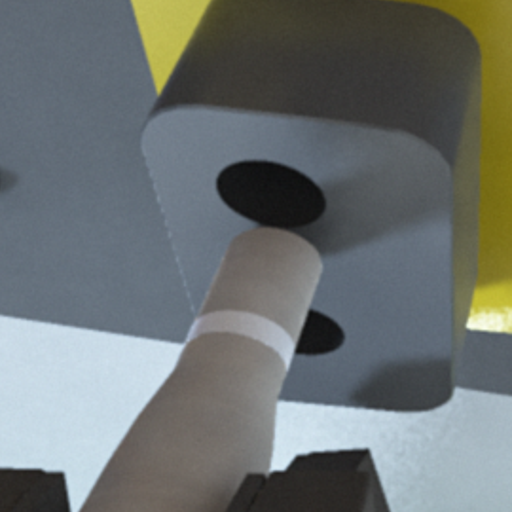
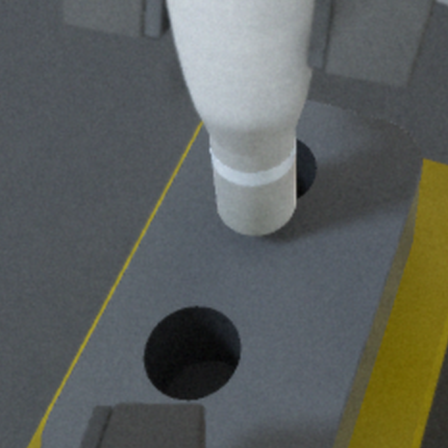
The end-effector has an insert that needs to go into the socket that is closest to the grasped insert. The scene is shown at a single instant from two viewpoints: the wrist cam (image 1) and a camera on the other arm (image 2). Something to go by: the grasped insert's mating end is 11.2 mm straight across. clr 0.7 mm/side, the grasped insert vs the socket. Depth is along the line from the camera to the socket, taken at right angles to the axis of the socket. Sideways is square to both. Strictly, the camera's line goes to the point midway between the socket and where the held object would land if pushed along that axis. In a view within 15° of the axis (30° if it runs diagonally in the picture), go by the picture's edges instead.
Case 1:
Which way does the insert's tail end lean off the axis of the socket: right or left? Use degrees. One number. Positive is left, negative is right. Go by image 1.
1
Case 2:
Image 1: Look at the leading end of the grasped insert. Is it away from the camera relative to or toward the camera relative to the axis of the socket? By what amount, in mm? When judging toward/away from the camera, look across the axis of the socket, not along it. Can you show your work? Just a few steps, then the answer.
Image 1: tip at (276, 256), socket at (271, 195)
Image 2: tip at (256, 203), socket at (274, 168)
Let g be the gap along the axis, d the offset away from image 1's camera, and s the offset to the right in image 1
s ≈ 3.0 mm
In image 1 it looks 6.8 mm out along the axis: 0.82 g + 0.58 d - 0.01 s = 6.8
In image 2 it looks -4.6 mm out along the axis: 0.55 g - 0.6 d - 0.58 s = -4.6
Solving: g = 3.0 mm, d = 7.5 mm
Answer: away, 7.5 mm
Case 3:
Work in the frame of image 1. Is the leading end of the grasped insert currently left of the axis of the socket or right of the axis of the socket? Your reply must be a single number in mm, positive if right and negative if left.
3.0
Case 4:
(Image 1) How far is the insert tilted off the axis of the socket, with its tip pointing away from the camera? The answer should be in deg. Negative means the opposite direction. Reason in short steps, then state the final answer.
Tip at (276, 256)
30 mm back along its center line: (182, 494)
If it were straight, that would be at (184, 503)
The difference has a component of 8.2 px toward the camera
At about 4.1 px/mm, that's 8.2 / 4.1 = 2.0 mm
Its tail end leans asin(2.0 / 30) = 4° that way, so its tip points away from the camera
Answer: 4
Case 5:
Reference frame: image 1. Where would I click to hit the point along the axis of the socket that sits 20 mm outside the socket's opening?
(211, 345)
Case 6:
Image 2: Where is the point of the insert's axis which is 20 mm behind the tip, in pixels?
(251, 113)
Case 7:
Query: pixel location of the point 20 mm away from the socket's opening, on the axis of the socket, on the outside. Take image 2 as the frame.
(267, 87)
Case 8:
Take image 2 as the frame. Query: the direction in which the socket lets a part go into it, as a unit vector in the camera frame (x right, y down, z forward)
[-0.02, 0.66, 0.75]
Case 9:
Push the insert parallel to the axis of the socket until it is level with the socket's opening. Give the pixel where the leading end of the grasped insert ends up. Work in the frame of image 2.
(258, 214)
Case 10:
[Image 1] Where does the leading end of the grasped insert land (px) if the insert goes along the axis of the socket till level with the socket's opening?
(283, 236)
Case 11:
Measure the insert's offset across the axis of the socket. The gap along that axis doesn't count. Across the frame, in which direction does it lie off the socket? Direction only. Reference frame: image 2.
left
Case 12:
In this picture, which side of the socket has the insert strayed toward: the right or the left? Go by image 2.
It has strayed toward the left.
